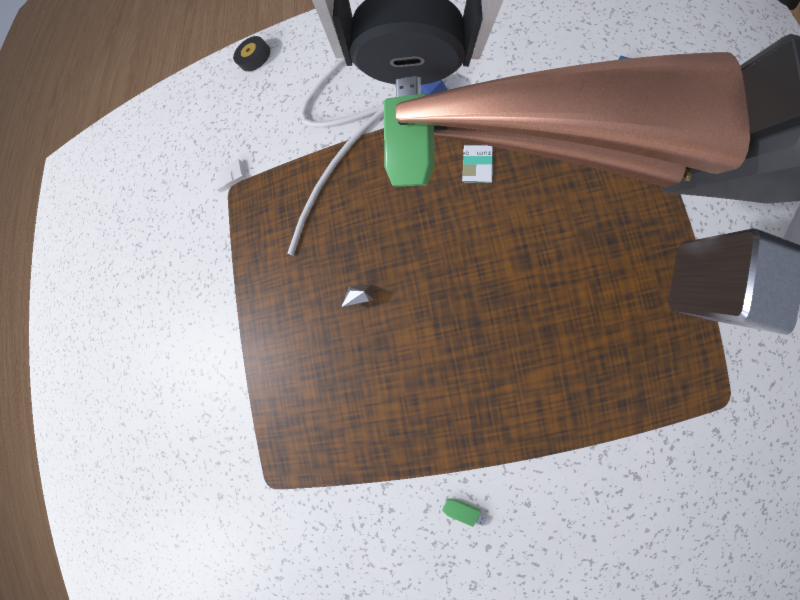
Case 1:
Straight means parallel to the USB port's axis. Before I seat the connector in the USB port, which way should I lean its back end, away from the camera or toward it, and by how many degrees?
Toward the camera, by 10 degrees.
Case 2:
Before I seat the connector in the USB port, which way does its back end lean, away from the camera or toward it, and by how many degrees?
Away from the camera, by 10 degrees.
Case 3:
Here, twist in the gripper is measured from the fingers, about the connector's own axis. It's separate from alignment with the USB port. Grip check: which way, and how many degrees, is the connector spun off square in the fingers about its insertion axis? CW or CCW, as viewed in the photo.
CCW 10°
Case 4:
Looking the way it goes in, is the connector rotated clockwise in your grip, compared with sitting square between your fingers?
No
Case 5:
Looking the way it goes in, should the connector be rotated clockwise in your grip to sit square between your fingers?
Yes
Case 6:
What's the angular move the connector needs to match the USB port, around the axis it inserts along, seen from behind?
7 degrees clockwise
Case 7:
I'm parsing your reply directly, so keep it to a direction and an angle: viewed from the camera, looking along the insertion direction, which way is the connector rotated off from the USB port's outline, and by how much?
counterclockwise 7°
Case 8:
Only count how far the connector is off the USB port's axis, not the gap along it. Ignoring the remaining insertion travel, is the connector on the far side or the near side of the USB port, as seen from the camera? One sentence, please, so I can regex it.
It is on the far side.
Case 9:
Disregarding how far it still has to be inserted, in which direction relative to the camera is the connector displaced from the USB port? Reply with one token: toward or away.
away
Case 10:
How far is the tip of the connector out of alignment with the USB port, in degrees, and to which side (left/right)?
2 degrees, left
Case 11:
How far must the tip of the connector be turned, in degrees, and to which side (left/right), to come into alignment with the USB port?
2 degrees, right
